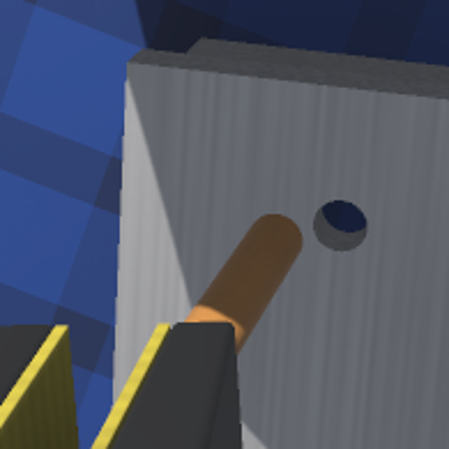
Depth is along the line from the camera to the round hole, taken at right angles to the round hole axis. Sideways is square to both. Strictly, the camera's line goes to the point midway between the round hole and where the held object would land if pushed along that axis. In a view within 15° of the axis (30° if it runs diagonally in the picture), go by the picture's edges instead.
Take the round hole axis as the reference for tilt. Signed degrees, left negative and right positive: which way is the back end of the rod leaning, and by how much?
-3°

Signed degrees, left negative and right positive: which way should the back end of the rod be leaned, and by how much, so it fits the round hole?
+3°

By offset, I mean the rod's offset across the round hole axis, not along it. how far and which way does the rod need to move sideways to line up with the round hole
5.7 mm right

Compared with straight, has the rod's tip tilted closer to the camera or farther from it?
Closer to the camera.
